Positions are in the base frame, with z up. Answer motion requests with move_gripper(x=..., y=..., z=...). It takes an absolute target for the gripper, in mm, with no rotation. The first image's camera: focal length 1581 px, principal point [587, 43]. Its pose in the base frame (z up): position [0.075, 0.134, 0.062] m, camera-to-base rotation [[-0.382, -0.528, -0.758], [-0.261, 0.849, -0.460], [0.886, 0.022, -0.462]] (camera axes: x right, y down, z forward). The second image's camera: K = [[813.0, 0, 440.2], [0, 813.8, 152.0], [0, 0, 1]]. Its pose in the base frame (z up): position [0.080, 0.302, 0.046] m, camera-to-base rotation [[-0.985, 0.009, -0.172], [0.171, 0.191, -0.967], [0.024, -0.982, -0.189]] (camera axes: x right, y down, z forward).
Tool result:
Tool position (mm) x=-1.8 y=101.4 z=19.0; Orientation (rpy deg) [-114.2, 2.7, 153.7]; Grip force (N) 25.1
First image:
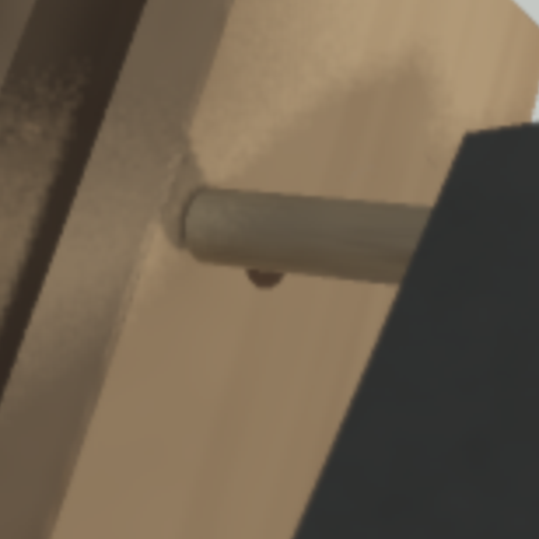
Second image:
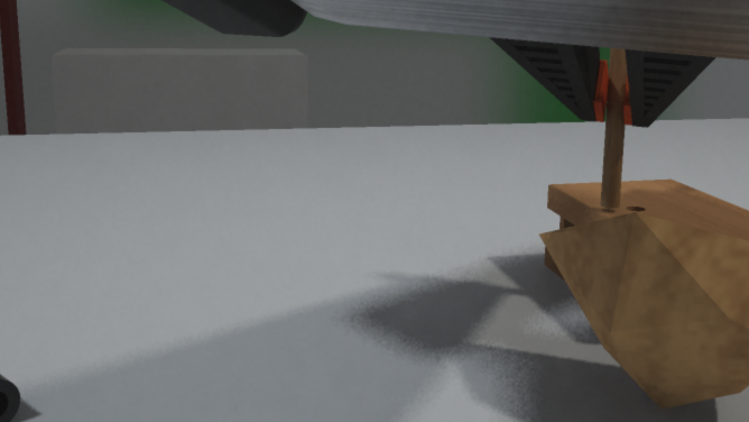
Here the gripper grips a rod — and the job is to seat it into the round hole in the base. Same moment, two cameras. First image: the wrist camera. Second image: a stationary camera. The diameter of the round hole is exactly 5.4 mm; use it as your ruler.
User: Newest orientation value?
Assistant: [-114.2, 2.7, 153.7]
